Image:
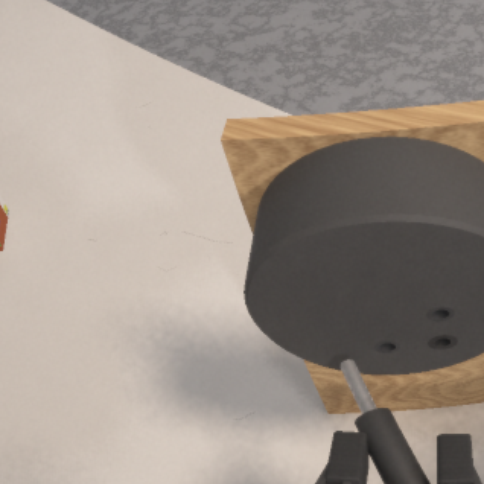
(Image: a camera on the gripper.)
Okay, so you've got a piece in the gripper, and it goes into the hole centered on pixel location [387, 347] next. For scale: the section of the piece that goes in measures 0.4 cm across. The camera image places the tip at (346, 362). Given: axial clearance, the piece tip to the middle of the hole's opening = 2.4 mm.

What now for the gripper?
Swing the piece's back end 21° left and 2° away from the camera, pivoting on its tip. Move the piece 11 mm right and 4 mm toward the camera. Then guide it straight in.
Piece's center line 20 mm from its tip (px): (375, 423)
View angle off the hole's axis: 60°
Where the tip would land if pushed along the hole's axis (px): (346, 354)
